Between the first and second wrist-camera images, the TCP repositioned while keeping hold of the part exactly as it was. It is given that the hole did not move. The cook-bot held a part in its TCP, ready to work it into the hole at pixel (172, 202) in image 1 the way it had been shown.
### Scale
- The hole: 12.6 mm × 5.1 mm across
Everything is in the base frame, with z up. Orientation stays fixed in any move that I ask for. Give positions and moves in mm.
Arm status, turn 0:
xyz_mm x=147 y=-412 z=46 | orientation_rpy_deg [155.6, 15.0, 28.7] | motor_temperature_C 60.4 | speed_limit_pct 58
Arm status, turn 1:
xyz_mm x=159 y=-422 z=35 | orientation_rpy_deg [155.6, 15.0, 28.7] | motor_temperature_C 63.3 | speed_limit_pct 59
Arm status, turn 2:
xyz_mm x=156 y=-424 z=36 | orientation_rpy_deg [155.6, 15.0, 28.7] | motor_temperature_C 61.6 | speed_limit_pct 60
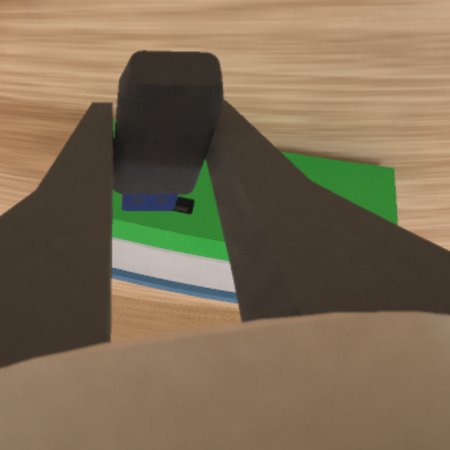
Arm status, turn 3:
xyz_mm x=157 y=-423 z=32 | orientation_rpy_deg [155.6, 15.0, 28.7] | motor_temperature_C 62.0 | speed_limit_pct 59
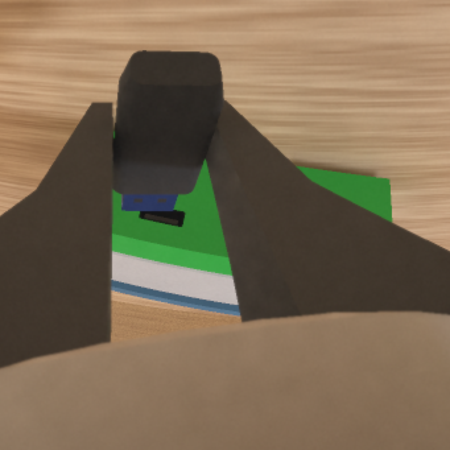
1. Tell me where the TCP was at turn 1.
x=159 y=-422 z=35

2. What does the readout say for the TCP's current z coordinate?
32

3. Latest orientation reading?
[155.6, 15.0, 28.7]
